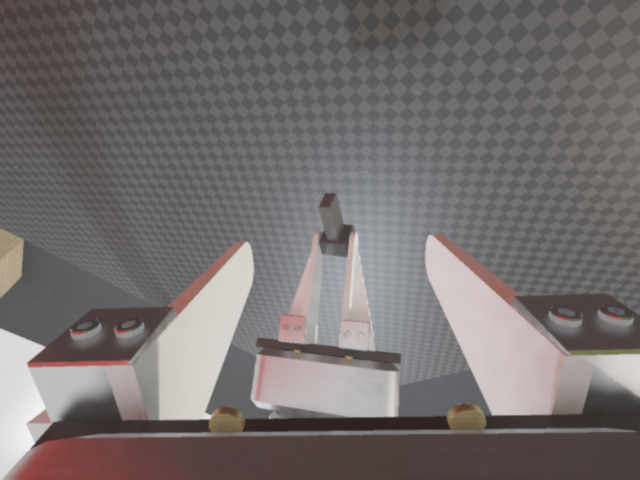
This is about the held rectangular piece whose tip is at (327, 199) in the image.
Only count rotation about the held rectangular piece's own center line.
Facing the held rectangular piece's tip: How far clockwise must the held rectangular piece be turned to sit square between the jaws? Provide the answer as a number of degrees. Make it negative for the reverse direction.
-7.8
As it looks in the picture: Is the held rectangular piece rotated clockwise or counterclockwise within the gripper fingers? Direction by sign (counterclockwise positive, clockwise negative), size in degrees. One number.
-7.8
